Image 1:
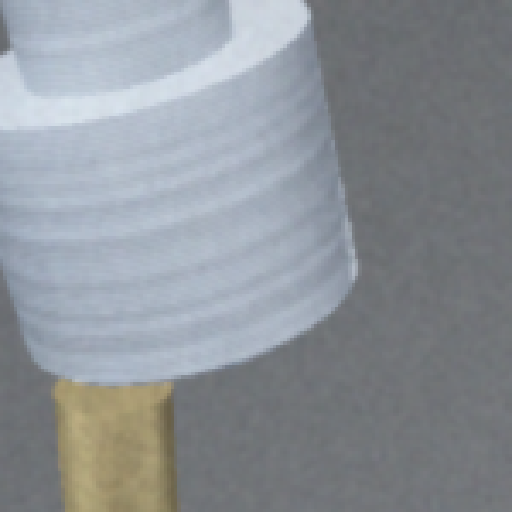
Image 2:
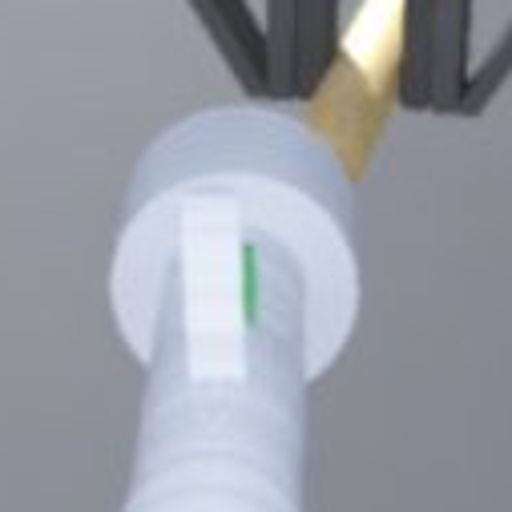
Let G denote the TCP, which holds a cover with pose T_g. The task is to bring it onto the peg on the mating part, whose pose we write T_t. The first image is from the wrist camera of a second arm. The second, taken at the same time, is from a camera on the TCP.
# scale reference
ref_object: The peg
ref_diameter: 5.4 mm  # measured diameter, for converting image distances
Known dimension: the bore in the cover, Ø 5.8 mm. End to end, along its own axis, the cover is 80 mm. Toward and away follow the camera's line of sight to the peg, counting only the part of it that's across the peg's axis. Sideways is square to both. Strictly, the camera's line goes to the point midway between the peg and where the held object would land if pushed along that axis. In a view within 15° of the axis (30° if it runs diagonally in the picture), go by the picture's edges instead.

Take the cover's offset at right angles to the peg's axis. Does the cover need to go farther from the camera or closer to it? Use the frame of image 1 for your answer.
Closer to the camera, by 1 mm.
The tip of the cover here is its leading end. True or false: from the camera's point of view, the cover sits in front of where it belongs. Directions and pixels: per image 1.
False
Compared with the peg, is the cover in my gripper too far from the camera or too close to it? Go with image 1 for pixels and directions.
It's too far from the camera.
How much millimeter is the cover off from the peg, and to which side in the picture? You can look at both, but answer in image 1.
4 mm to the right
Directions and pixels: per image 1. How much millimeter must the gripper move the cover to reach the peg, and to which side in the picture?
4 mm to the left
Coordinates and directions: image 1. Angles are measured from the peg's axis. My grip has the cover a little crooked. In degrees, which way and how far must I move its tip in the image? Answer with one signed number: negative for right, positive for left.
11°
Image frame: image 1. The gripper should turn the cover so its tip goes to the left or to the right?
So the tip goes to the left.
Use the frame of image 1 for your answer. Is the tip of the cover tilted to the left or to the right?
The tip is tilted to the right.
